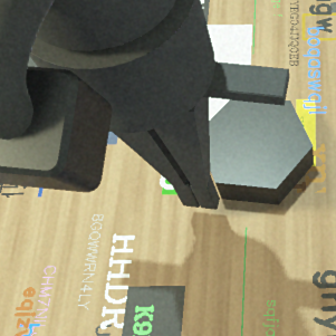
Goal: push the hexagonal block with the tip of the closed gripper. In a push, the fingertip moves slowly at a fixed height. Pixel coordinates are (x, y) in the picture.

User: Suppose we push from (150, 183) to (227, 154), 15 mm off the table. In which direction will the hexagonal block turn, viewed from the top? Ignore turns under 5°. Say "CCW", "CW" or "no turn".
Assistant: no turn
